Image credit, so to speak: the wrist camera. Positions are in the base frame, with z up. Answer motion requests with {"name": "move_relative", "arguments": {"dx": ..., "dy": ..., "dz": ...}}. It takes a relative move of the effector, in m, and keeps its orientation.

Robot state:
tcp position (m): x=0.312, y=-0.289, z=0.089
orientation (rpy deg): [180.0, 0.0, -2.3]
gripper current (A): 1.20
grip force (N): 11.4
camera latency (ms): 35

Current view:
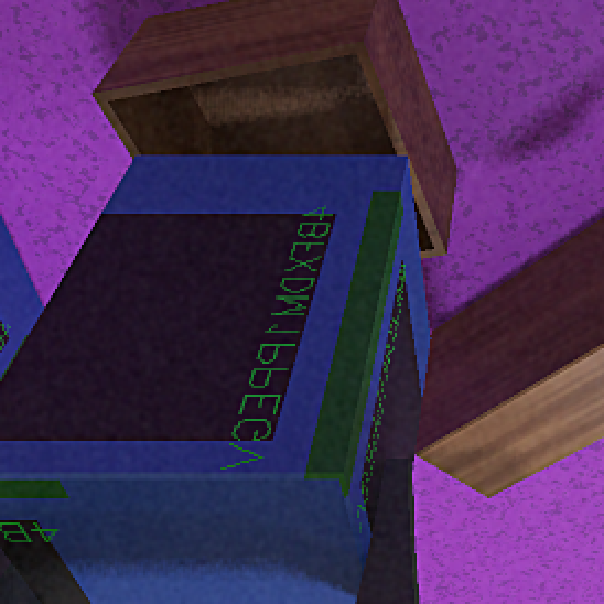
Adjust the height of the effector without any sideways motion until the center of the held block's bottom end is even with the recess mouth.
{"name": "move_relative", "arguments": {"dx": 0.000, "dy": 0.000, "dz": -0.013}}
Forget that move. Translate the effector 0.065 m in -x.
{"name": "move_relative", "arguments": {"dx": -0.065, "dy": 0.000, "dz": 0.000}}
